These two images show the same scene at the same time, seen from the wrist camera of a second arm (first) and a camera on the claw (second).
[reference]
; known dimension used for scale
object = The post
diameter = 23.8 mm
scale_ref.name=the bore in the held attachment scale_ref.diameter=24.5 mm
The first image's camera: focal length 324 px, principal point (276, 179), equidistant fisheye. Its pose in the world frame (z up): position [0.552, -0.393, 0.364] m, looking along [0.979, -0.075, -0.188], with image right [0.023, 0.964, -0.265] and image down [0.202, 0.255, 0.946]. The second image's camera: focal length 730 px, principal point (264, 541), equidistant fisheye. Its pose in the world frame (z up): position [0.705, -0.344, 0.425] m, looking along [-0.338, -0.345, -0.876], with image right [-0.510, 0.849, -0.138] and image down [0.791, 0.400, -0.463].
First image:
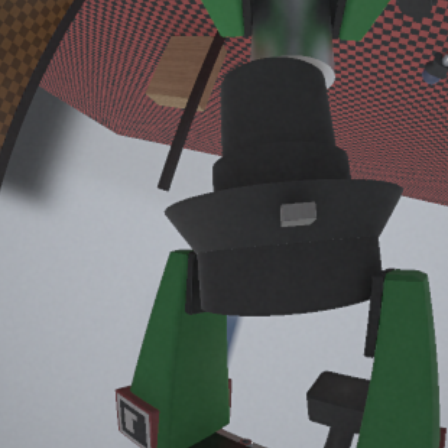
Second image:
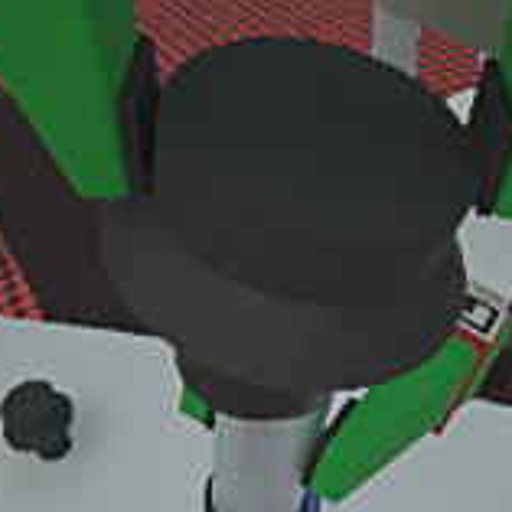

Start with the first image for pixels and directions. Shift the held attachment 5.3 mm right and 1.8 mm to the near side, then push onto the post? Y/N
No. Tilt the held attachment's back end 6 degrees left and 3 degrees to the far side, pivoting on its leading end. Then make that move, and push it straight on.
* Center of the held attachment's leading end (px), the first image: (272, 87)
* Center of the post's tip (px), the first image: (292, 78)
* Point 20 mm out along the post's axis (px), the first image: (291, 147)
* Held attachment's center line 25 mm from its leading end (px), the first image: (281, 172)
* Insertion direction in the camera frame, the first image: [0.02, -0.98, 0.20]
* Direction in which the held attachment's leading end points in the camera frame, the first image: [-0.09, -0.96, 0.25]
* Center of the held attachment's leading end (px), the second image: (250, 355)
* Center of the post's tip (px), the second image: (278, 366)
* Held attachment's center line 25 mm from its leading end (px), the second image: (277, 271)
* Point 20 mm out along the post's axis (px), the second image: (289, 301)
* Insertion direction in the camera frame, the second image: [-0.08, 0.35, 0.93]
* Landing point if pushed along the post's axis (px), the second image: (250, 360)
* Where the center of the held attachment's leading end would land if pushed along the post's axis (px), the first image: (273, 81)

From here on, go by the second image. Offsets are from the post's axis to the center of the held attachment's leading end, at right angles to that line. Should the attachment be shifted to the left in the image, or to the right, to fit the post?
It should be shifted to the right.

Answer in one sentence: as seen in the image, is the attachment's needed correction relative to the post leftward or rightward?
Its needed correction is rightward.

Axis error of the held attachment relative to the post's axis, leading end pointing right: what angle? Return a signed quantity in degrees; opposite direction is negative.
-7

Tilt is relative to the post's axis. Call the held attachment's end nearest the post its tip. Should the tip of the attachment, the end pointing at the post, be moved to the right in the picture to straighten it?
Yes
